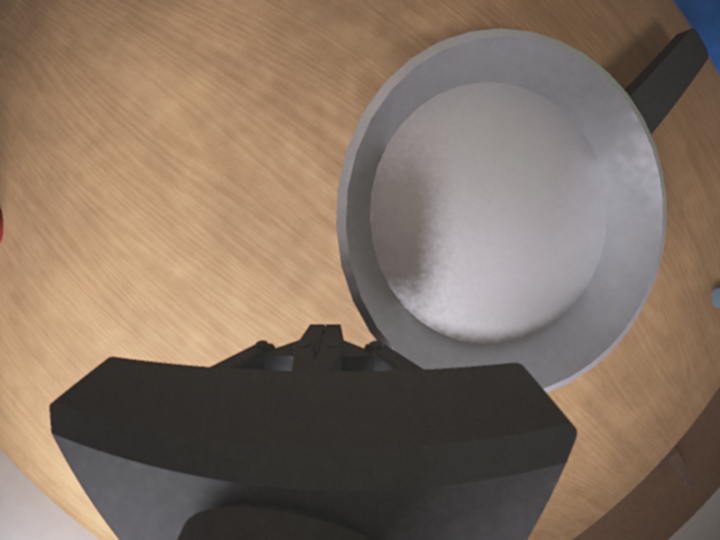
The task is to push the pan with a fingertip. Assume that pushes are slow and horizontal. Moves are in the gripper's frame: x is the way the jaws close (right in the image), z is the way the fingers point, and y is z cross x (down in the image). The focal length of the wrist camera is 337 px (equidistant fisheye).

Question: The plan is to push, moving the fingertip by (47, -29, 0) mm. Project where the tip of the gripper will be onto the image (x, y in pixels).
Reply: (437, 278)

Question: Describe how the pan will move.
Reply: It slides along with almost no turn.

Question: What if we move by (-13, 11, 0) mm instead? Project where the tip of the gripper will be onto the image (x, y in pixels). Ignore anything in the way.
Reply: (299, 367)

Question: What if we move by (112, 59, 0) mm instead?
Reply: (535, 428)

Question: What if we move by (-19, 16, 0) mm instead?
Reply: (286, 375)
